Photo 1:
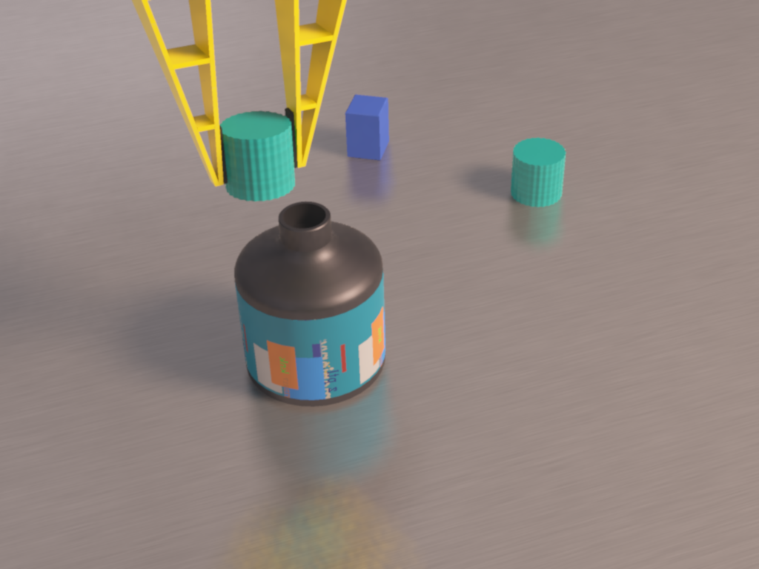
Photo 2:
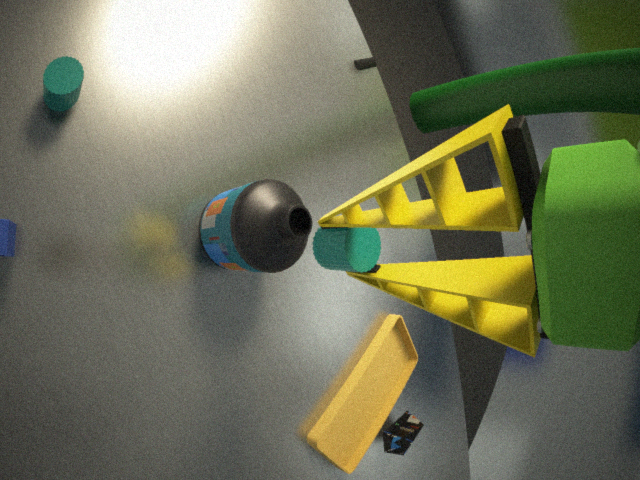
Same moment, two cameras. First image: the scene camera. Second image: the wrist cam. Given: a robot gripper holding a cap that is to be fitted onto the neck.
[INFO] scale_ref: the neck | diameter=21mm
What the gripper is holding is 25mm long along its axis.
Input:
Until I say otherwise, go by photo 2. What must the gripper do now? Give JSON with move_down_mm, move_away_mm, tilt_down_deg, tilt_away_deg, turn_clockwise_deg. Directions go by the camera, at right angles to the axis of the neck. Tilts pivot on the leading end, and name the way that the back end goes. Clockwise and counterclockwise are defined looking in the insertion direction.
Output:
{"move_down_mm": -15.1, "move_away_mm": -5.9, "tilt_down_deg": -1, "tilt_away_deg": 7, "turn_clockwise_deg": 0}
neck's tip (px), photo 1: (304, 215)
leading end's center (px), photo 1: (260, 185)
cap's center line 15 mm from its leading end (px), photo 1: (257, 150)
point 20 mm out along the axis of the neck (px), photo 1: (301, 173)
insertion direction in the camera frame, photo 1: [0.02, 0.78, 0.63]
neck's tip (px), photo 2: (300, 222)
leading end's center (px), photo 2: (331, 246)
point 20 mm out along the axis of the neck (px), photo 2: (324, 219)
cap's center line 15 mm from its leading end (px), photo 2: (349, 245)
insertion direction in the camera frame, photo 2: [-0.71, 0.04, 0.70]
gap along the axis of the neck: 0.018 m
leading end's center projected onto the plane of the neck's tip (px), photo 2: (309, 246)
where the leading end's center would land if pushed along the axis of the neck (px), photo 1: (264, 223)
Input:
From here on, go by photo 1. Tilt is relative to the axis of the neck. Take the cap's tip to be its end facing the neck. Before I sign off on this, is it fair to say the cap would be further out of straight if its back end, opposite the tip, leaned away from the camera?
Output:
Yes
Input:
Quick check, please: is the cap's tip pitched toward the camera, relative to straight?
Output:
Yes
